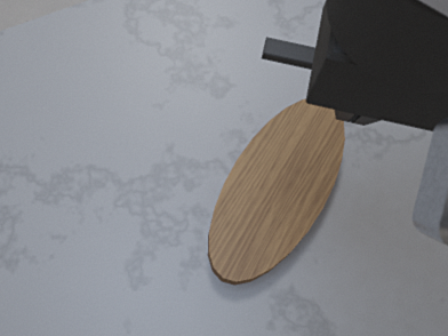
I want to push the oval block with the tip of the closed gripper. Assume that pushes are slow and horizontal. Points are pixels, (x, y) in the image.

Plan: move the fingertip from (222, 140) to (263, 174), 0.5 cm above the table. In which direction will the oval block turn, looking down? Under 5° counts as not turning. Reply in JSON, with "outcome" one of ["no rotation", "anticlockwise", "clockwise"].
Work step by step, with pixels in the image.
In the image, it goes mostly right.
The center of mass is at (277, 186).
The push's line passes through the center of mass.
Pushing right, through the center of mass, slides it with almost no turn.
Answer: {"outcome": "no rotation"}
